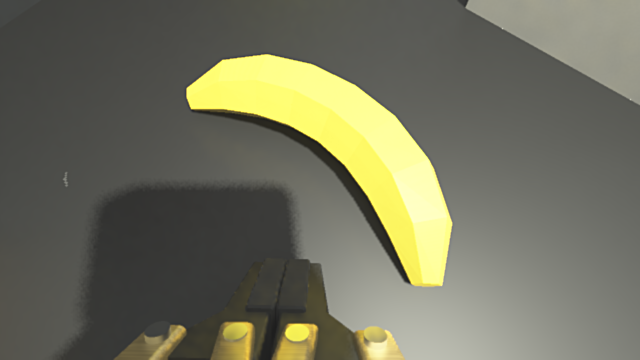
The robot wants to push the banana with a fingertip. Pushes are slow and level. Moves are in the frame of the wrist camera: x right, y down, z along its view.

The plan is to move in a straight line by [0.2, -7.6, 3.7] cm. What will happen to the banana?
It slides, and turns clockwise by about 15° (seen from above).

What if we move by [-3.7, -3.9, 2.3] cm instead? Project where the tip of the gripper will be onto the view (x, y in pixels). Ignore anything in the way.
[199, 167]

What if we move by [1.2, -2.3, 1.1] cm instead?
[325, 211]

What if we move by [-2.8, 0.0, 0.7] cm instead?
[204, 281]

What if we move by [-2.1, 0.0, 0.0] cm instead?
[220, 288]

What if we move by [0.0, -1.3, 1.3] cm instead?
[291, 237]
